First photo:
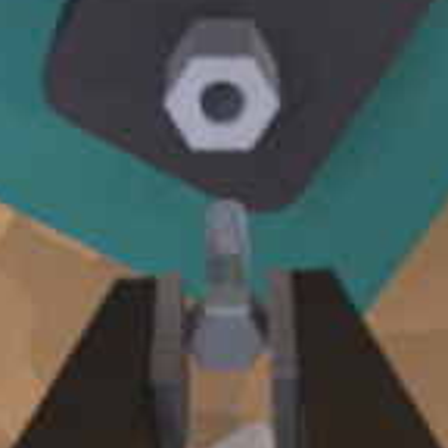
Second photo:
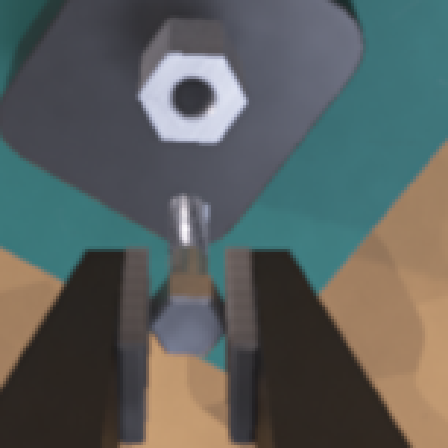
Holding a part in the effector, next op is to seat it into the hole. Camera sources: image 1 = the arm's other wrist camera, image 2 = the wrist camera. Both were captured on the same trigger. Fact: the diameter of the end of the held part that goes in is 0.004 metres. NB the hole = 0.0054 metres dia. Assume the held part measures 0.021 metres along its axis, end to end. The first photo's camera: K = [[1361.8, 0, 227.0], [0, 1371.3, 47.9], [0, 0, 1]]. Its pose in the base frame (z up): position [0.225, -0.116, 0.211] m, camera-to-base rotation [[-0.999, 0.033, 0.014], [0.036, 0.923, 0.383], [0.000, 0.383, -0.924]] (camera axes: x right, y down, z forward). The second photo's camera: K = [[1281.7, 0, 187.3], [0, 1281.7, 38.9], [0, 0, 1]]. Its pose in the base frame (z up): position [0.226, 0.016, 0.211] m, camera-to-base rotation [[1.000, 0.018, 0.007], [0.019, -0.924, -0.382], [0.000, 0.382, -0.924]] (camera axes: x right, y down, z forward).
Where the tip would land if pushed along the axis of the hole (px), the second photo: (187, 100)
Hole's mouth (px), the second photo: (192, 98)
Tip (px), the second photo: (187, 210)
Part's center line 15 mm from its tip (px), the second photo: (187, 292)
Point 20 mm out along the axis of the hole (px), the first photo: (221, 188)
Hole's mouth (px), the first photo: (221, 104)
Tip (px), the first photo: (226, 216)
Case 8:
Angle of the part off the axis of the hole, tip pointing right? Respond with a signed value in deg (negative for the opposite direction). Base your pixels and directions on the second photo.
0
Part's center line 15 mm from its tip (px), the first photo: (226, 303)
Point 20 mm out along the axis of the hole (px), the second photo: (193, 177)
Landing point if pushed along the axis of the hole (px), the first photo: (226, 101)
